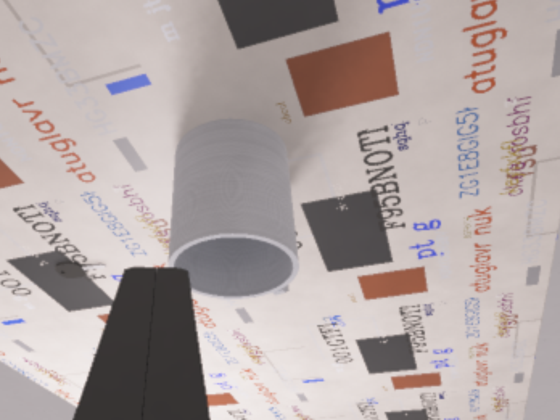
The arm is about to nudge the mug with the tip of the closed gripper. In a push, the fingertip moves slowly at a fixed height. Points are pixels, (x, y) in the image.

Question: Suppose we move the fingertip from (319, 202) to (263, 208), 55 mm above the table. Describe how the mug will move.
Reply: It slides, and turns counterclockwise by about 10° (seen from above).
